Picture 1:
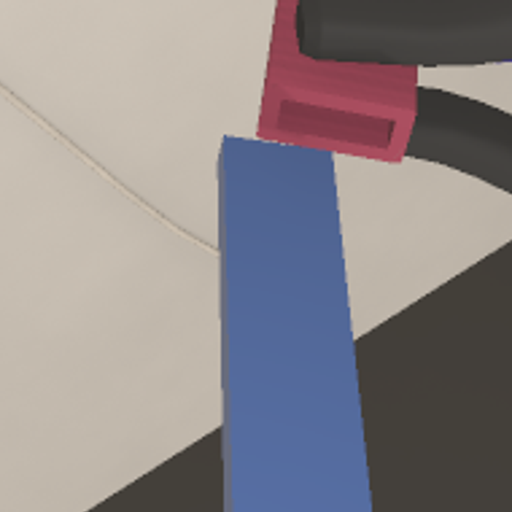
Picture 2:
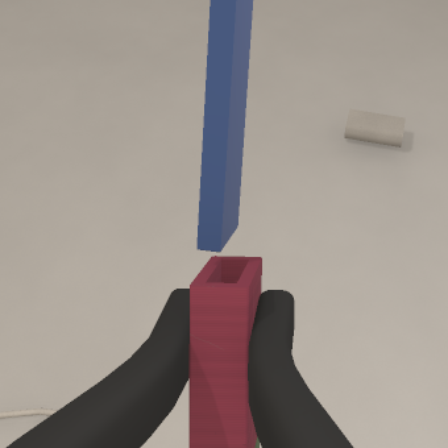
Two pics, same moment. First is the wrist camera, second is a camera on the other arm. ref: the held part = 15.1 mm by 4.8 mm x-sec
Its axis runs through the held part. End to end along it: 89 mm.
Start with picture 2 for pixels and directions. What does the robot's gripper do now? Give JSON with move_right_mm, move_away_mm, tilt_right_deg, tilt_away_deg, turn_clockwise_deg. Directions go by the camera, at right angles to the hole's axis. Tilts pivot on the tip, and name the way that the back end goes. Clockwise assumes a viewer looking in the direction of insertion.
{"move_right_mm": 2.1, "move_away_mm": -8.1, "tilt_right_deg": -3, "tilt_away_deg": 8, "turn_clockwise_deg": -4}
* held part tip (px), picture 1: (275, 155)
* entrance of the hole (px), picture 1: (335, 124)
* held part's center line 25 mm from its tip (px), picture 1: (283, 286)
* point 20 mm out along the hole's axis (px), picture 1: (326, 229)
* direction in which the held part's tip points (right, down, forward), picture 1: [-0.18, -0.73, 0.66]
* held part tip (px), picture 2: (218, 238)
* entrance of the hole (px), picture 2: (228, 270)
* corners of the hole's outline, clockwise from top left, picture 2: (221, 259), (249, 259), (236, 283), (205, 282)
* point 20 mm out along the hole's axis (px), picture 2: (229, 169)
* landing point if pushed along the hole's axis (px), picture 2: (218, 259)
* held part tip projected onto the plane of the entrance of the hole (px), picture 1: (278, 132)
